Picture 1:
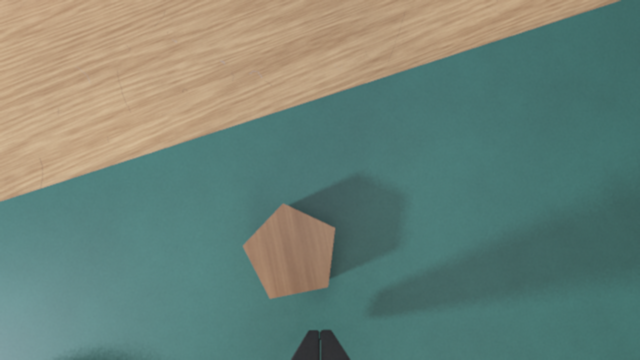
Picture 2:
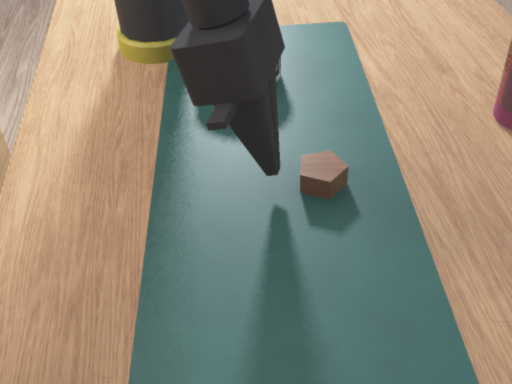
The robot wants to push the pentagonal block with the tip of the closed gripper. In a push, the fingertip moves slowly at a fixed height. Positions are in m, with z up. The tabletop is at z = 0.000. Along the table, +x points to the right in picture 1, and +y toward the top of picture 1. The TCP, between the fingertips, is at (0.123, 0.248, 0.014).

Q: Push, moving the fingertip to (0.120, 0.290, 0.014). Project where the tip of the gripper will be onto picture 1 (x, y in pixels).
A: (314, 237)

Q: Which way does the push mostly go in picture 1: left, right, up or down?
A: up

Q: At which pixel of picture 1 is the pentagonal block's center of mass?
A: (293, 250)

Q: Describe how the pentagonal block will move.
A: It slides, and turns counterclockwise by about 40° (seen from above).
